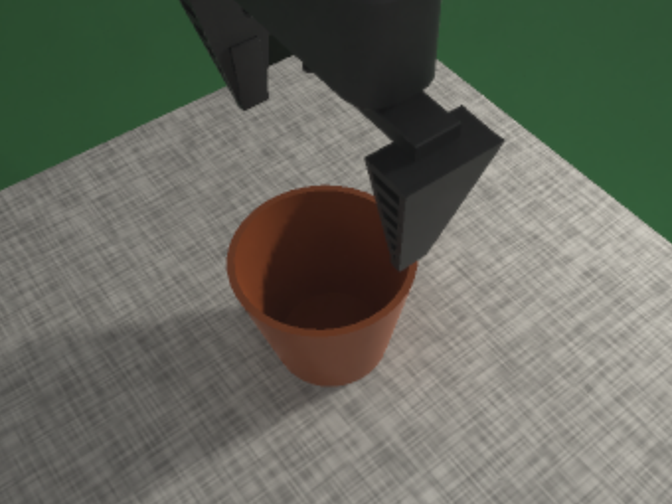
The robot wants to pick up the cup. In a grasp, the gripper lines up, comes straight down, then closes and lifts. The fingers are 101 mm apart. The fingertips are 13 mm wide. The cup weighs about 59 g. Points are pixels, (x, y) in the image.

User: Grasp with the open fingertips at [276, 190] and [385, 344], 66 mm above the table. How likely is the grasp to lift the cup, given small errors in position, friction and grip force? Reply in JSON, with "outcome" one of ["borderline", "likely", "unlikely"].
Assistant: {"outcome": "likely"}
